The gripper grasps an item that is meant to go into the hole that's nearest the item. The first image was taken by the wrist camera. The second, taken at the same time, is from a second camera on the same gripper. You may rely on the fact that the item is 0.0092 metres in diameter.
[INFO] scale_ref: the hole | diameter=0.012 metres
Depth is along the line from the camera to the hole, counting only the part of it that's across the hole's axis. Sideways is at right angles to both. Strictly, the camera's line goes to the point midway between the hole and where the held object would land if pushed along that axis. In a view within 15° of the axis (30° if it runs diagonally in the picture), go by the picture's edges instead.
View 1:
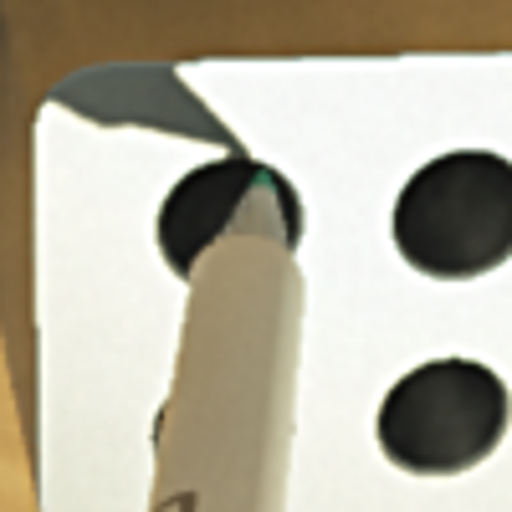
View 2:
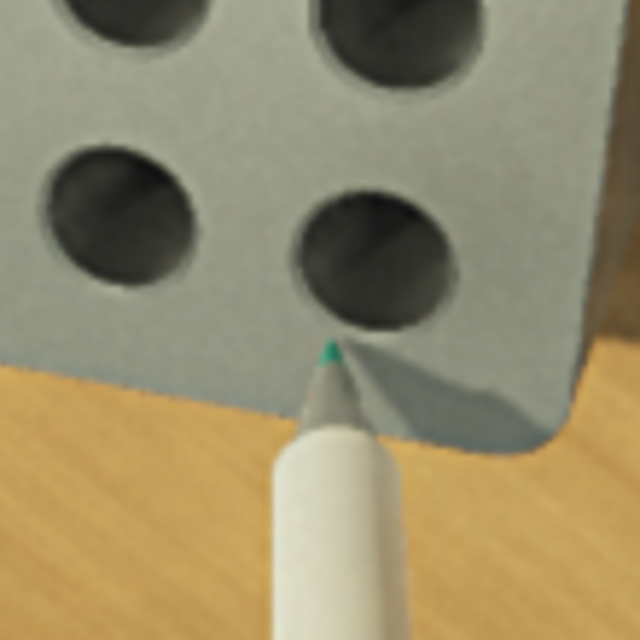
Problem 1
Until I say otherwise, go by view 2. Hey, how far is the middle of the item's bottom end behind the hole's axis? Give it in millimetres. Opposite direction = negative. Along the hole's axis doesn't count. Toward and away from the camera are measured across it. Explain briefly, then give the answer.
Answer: View 2: leading end at [331, 344], hole at [372, 267]
View 1: leading end at [264, 174], hole at [230, 225]
Let g be the gap along the axis, d the offset away from view 2's camera, and s the offset to the right in view 2
s ≈ -0.1 mm
In view 2 it looks 6.8 mm out along the axis: 0.49 g + 0.87 d = 6.8
In view 1 it looks -2.9 mm out along the axis: 0.48 g - 0.67 d - 0.57 s = -2.9
Solving: g = 2.7 mm, d = 6.3 mm
=> 6.3
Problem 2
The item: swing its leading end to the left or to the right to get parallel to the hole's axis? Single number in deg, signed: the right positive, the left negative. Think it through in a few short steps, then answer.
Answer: Leading end at [331, 344]
30 mm back along its center line: [339, 557]
If it were straight, that would be at [230, 545]
The difference has a component of 103.2 px to the right
At about 14.64 px/mm, that's 103.2 / 14.64 = 7.0 mm
Its tail end leans asin(7.0 / 30) = 13° that way, so its leading end points to the left
=> 13
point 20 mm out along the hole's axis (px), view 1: [276, 339]
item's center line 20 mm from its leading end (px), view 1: [248, 286]
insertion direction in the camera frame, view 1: [-0.25, -0.56, 0.79]
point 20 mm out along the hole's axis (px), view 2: [310, 389]
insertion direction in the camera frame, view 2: [0.27, -0.48, 0.84]
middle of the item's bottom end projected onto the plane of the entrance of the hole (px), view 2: [339, 329]
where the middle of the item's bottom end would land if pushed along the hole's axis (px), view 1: [258, 161]
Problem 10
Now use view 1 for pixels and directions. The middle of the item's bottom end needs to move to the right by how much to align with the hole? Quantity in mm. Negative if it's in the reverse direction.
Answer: -4.3
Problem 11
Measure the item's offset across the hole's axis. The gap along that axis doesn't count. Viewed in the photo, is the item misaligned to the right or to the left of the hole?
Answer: Right
